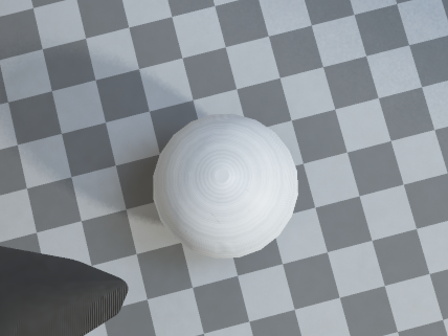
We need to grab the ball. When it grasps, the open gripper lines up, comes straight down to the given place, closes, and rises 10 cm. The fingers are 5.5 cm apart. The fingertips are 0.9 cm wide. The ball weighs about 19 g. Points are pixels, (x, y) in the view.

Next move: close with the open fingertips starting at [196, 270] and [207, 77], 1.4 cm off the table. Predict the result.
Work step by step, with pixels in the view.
Way in: clear.
The fingers overlap it by 2.5 cm from their tips.
Width at the pads: 3.8 cm
Once gripped, the pads press on it about 10° from head-on.
Weight: about 19 g
Center of mass: [225, 185], 0.7 cm horizontally from the middle of where it's gripped
The pads can hold that.
Answer: It's held firmly, and lifts cleanly.
